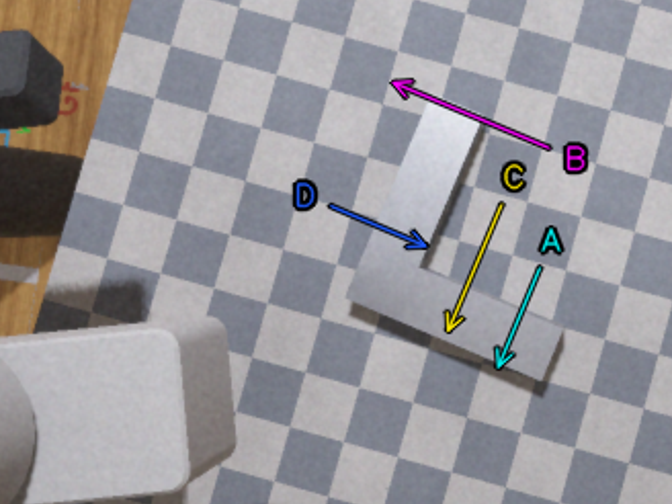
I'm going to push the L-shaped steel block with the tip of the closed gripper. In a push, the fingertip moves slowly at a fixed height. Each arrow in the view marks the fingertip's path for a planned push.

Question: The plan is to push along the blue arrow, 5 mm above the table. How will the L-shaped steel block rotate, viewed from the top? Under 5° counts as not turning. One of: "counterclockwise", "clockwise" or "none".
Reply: none
